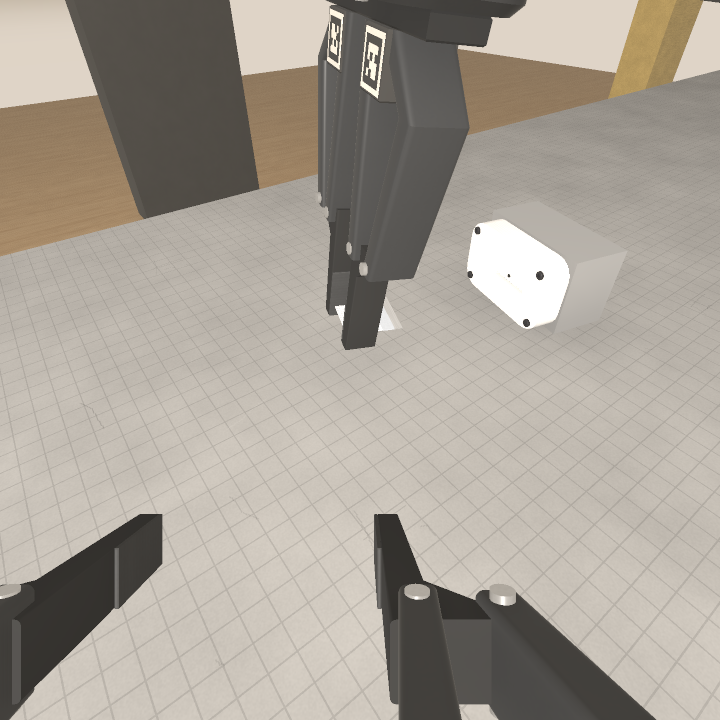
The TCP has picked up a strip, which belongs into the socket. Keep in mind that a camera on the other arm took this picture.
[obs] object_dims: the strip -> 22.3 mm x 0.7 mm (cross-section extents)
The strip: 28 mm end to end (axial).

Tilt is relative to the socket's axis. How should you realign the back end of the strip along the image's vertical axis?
Tilt it down
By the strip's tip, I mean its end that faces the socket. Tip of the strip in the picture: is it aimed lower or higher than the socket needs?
lower
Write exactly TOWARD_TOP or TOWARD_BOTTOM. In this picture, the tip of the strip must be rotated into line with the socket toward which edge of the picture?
TOWARD_TOP
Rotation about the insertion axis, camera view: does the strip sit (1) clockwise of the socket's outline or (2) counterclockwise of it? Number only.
1
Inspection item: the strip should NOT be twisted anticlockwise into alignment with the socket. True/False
False
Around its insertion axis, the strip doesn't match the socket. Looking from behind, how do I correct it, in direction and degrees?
Counter-clockwise by 9°
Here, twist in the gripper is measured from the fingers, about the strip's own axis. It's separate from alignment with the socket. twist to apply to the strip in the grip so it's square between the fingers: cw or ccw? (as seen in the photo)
ccw
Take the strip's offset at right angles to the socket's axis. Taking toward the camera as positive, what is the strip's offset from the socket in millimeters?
4 mm
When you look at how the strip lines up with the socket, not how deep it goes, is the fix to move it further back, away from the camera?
Yes
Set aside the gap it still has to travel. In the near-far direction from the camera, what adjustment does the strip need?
Move it farther from the camera.
